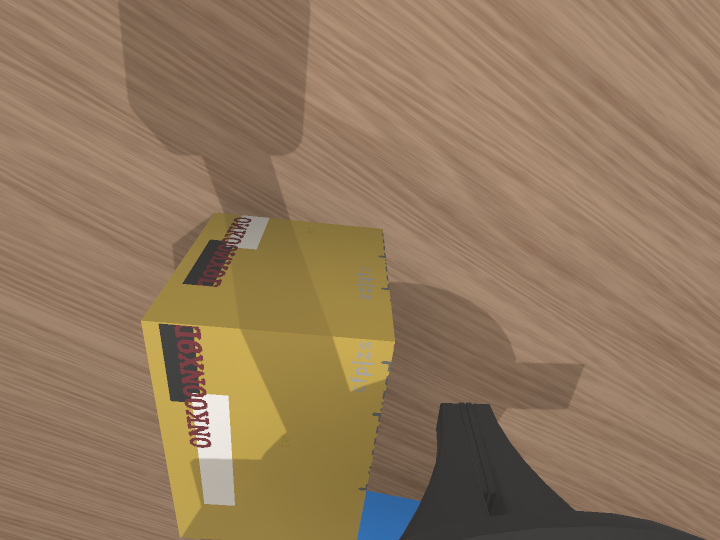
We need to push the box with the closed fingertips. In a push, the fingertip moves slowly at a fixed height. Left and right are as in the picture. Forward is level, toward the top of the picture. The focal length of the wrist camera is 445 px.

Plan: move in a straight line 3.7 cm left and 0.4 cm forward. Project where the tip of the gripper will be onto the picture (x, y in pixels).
[326, 404]

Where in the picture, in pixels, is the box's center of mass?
[284, 378]

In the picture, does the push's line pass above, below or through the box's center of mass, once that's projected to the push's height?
Through it

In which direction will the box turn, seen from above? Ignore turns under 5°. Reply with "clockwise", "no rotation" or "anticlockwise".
no rotation

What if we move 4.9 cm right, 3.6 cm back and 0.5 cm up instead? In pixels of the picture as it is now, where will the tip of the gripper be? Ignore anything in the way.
[610, 510]
